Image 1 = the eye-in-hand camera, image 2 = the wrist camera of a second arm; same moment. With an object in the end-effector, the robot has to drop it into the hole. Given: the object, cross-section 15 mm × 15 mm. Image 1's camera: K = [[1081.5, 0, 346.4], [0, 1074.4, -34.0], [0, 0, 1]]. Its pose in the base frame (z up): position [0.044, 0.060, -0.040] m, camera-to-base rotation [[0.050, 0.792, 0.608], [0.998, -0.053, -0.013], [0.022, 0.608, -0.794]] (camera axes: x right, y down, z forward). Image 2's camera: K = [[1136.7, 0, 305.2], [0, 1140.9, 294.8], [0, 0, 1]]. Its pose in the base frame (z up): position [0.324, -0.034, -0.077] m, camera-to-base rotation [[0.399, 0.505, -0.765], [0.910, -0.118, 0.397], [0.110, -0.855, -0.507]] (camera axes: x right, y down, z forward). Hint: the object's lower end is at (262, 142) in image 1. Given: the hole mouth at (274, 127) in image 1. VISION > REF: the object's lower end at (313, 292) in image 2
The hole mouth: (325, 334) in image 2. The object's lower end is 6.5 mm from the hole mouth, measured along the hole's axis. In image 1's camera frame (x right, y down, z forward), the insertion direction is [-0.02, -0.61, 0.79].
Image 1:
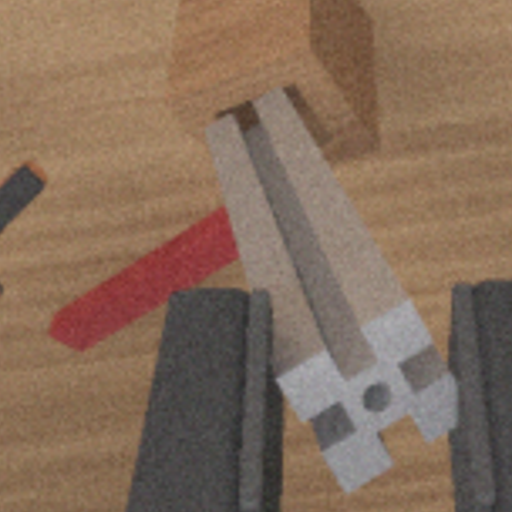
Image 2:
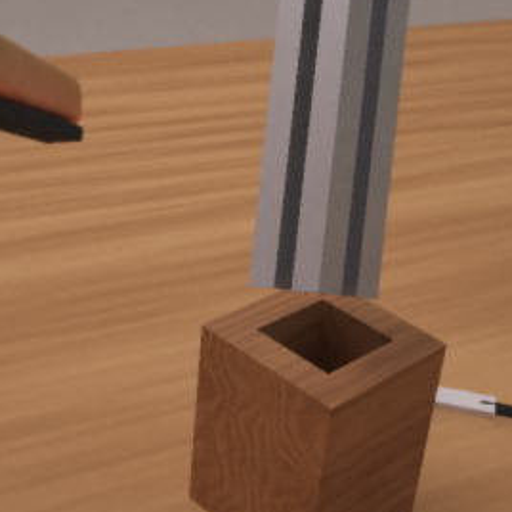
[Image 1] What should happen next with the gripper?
Swing the object's rear end 9° left and 29° to the far side, pivoting on its leading end. Move the object 2.0 mm right and 2.8 mm to the far side. Then push it straight in.
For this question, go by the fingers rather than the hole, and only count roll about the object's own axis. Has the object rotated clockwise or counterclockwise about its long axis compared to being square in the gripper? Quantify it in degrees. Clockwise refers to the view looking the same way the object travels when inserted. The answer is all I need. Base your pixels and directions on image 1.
26° counterclockwise
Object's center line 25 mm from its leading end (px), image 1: (285, 192)
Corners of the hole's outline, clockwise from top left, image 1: (212, 113), (294, 83), (335, 140), (256, 168)
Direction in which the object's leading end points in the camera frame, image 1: [-0.21, -0.15, 0.97]
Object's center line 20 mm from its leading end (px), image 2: (326, 170)
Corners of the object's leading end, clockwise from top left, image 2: (248, 285), (318, 292), (377, 299), (309, 292)
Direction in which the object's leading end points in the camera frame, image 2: [-0.11, 0.99, 0.00]
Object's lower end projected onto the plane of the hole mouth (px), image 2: (309, 326)
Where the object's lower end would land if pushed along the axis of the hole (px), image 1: (264, 116)
